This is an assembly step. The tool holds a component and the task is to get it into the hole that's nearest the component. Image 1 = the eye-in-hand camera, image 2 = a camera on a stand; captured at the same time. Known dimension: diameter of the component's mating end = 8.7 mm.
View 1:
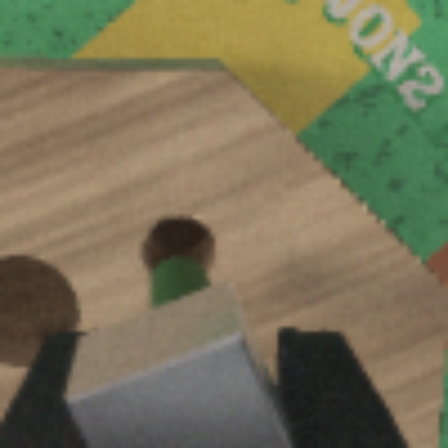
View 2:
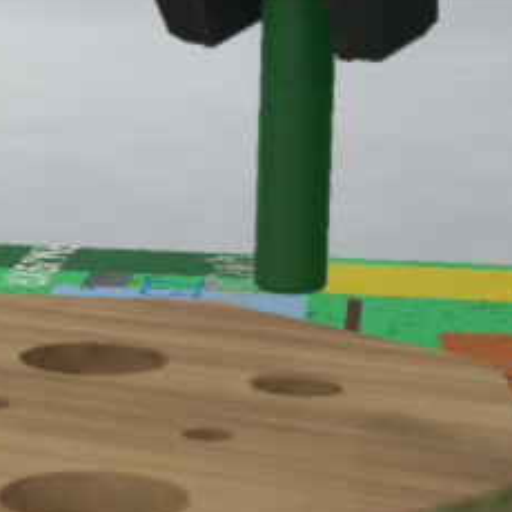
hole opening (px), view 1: (180, 251)
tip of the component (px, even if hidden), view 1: (180, 283)
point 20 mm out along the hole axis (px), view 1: (182, 285)
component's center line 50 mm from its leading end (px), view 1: (187, 415)
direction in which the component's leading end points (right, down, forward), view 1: [0.00, 0.03, 1.00]
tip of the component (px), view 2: (289, 288)
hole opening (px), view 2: (299, 384)
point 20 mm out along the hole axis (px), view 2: (305, 221)
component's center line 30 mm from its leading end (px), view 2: (298, 37)
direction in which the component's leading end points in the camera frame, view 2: [-0.01, 0.98, 0.19]
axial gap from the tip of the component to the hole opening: 12 mm
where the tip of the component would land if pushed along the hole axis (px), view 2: (286, 386)
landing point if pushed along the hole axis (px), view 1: (178, 263)
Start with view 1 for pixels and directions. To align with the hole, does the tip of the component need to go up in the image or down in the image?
up
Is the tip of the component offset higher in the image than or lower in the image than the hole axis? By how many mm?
lower, 2 mm
